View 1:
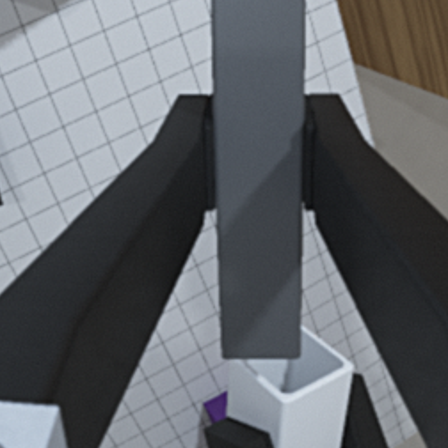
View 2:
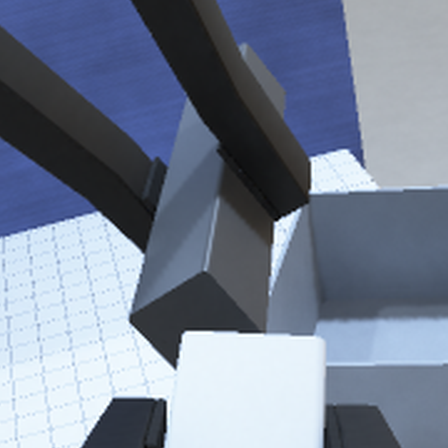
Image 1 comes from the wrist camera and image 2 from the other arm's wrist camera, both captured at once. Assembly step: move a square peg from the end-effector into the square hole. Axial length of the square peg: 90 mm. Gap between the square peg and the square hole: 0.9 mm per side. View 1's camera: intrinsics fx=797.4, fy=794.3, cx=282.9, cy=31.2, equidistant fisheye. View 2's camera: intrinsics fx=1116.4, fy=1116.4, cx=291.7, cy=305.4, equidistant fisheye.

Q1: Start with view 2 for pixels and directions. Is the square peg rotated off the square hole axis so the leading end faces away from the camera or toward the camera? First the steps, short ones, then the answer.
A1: Leading end at (196, 329)
50 mm back along its center line: (223, 172)
If it were straight, that would be at (225, 151)
The difference has a component of 21.0 px away from the camera
At about 4.5 px/mm, that's 21.0 / 4.5 = 4.7 mm
Its tail end leans asin(4.7 / 50) = 5° that way, so its leading end points toward the camera
Answer: Toward
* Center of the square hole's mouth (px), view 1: (291, 358)
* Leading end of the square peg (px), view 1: (260, 336)
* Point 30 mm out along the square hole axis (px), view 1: (302, 245)
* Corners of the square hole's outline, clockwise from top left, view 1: (235, 352), (296, 324), (347, 364), (285, 397)
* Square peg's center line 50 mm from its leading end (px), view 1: (258, 103)
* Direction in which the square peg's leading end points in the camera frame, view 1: [0.00, 0.97, 0.24]
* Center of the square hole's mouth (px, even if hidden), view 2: (253, 384)
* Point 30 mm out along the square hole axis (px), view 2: (265, 255)
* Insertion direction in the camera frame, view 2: [-0.04, 0.64, -0.77]
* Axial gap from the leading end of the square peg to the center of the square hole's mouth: 10.9 mm
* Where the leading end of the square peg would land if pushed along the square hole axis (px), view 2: (189, 379)
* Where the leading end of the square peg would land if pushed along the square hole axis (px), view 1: (258, 375)
